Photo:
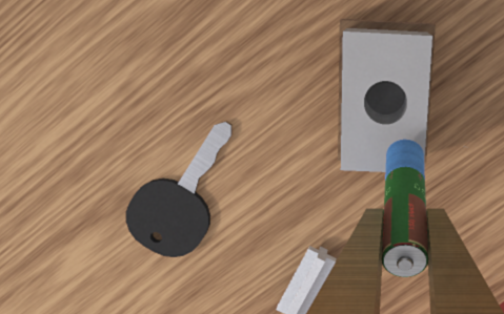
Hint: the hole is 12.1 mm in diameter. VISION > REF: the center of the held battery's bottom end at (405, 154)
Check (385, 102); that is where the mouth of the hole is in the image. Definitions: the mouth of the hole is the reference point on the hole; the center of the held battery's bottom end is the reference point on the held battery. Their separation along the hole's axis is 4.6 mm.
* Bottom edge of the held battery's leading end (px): (405, 169)
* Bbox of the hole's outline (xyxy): [363, 80, 407, 124]
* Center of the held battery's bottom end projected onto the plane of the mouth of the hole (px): (404, 150)

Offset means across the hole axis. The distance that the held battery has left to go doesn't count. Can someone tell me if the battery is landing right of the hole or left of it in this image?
It's landing right of it.

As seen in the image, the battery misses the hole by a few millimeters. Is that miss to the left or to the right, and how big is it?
To the right, 5.3 mm

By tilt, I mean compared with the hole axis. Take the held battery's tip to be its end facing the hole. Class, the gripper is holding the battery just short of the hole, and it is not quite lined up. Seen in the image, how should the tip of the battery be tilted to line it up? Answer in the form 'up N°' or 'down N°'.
down 18.6°

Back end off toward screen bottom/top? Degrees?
Toward screen bottom, 18.6°

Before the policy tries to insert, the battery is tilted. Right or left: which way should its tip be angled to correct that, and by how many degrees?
Left, 1.8 degrees

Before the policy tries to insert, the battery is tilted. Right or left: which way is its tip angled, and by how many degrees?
Right, 1.8 degrees

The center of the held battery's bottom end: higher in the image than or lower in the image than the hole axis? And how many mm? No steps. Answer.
13.7 mm lower

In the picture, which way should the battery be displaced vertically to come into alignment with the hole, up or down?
Up
